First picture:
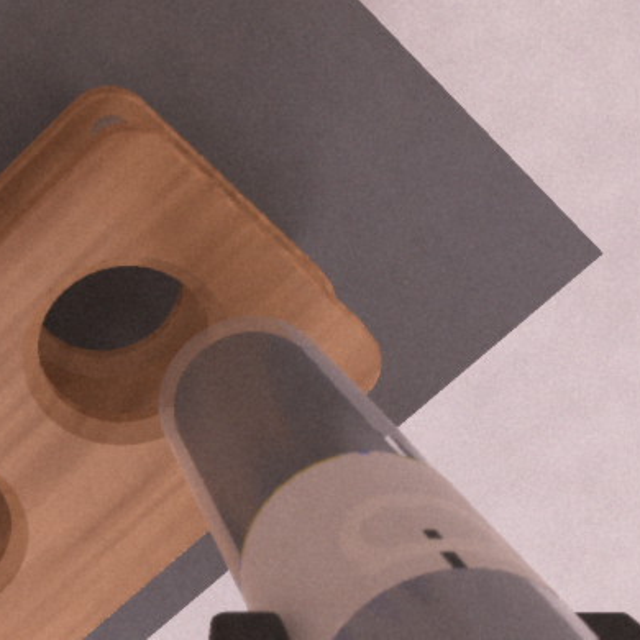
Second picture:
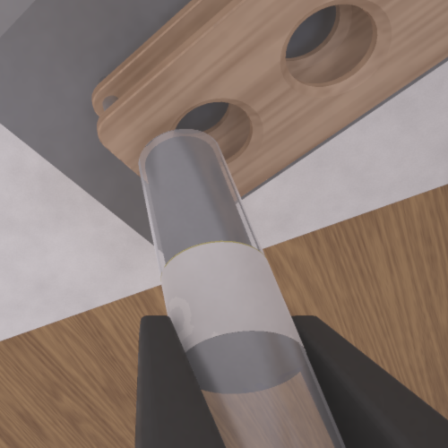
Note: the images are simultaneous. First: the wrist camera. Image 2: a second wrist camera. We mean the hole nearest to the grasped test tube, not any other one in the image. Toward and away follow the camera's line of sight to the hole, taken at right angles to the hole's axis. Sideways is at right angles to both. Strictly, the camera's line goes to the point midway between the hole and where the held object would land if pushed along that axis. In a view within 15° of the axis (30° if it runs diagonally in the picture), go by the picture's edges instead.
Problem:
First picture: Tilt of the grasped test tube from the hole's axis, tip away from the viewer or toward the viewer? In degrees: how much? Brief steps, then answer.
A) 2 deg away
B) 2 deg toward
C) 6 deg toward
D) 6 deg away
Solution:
Tip at [245, 397]
30 mm back along its center line: [343, 540]
If it were straight, that would be at [333, 577]
The difference has a component of 29.3 px toward the viewer
At about 9.85 px/mm, that's 29.3 / 9.85 = 3.0 mm
Its tail end leans asin(3.0 / 30) = 6° that way, so its tip points away from the viewer
Answer: D
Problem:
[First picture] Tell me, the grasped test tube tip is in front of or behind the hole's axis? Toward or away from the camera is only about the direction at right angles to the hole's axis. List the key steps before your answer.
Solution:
The first picture: tip at [245, 397], hole at [127, 353]
The second picture: tip at [178, 158], hole at [214, 140]
Let g be the gap along the axis, d the offset away from the first picture's camera, and s the offset to the right in the first picture
s ≈ 10.4 mm
In the first picture it looks 8.2 mm out along the axis: 0.48 g + 0.87 d - 0.07 s = 8.2
In the second picture it looks 0.0 mm out along the axis: 0.59 g - 0.79 d - 0.15 s = 0.0
Solving: g = 9.4 mm, d = 5.1 mm
Answer: Behind
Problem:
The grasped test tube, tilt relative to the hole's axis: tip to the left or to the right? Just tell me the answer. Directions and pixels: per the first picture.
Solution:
Left
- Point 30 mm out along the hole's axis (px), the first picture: [176, 506]
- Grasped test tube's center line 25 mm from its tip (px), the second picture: [203, 239]
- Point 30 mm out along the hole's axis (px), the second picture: [258, 217]
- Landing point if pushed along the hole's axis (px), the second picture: [170, 138]
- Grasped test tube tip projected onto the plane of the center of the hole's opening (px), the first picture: [225, 357]
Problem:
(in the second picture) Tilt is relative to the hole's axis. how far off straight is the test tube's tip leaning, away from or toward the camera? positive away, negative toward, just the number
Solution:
-5°
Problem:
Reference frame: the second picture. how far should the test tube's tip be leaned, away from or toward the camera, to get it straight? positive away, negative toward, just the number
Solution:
+5°
